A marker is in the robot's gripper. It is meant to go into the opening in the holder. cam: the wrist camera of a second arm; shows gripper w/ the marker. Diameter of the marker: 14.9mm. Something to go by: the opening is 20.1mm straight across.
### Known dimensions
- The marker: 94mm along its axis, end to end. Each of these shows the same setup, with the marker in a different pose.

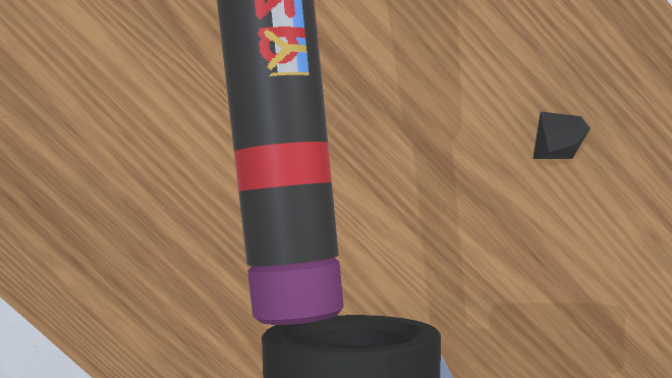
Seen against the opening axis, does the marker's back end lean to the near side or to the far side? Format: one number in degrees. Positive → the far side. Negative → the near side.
+1.4
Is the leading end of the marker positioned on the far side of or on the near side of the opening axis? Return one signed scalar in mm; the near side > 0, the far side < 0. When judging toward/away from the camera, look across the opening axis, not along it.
+0.1
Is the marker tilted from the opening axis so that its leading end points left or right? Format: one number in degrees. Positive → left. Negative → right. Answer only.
-4.6

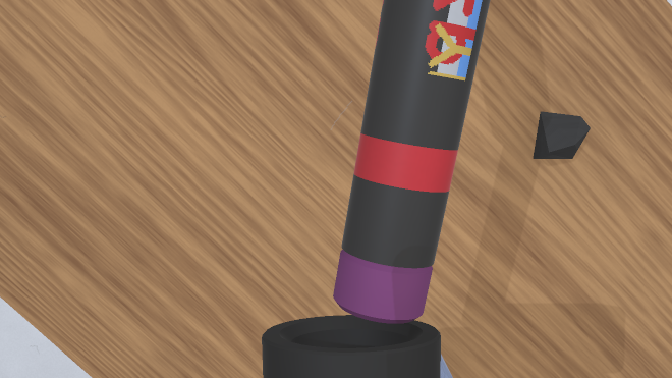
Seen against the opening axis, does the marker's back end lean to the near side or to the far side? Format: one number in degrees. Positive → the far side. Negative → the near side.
-8.3
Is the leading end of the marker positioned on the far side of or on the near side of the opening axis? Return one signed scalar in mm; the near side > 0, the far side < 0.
-0.3
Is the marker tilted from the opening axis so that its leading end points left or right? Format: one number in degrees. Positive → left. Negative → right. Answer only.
+10.5

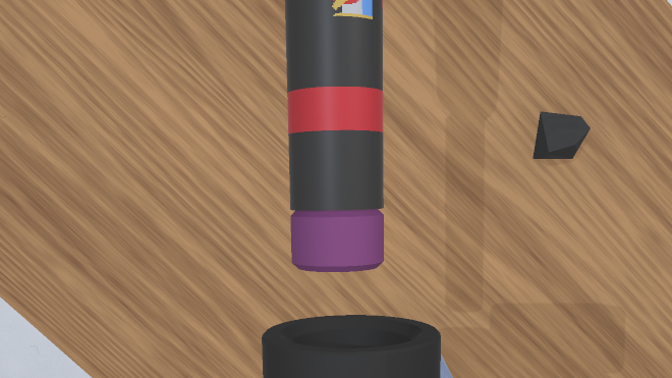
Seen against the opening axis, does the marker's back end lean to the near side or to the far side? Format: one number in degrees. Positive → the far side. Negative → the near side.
0.0
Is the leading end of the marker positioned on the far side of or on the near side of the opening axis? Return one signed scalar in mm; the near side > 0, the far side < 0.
0.0
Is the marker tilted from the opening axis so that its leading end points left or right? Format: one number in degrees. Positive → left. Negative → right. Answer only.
0.0

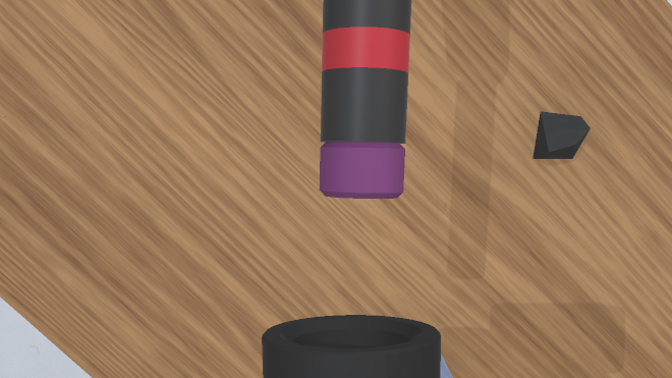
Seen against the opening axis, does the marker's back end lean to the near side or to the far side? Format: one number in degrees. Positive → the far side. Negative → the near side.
-2.1
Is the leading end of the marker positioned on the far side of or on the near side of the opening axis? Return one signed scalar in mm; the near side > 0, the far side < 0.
-13.0
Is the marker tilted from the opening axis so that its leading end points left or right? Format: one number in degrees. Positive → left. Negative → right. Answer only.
+2.4

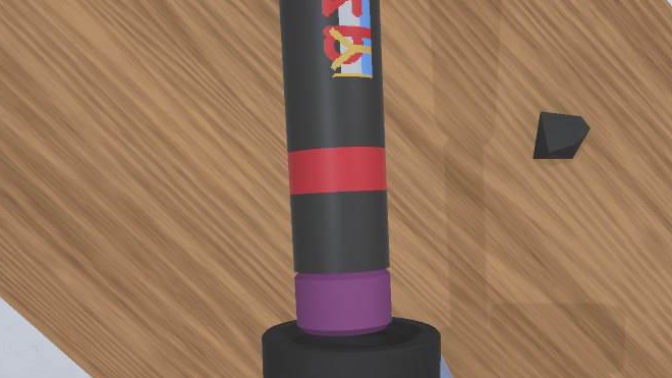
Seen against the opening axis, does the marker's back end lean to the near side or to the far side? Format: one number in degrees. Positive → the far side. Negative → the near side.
+1.7
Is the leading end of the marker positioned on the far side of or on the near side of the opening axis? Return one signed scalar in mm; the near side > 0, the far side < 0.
+4.7
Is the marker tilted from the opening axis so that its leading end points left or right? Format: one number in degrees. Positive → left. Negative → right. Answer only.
-1.9

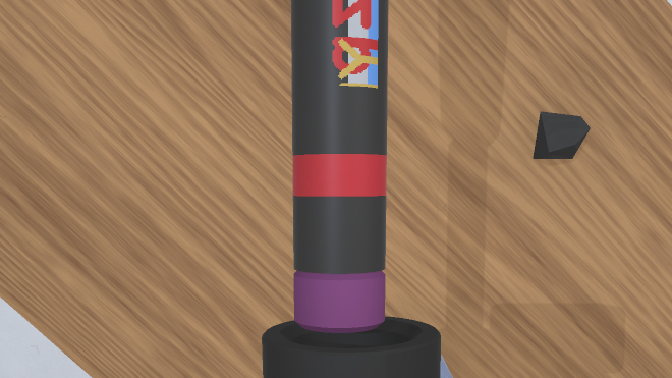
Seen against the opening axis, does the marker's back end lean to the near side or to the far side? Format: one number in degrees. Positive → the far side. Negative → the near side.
0.0
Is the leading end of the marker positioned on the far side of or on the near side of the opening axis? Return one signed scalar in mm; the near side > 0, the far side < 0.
-0.3
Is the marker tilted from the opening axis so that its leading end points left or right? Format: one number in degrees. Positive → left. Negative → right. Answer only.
+0.9
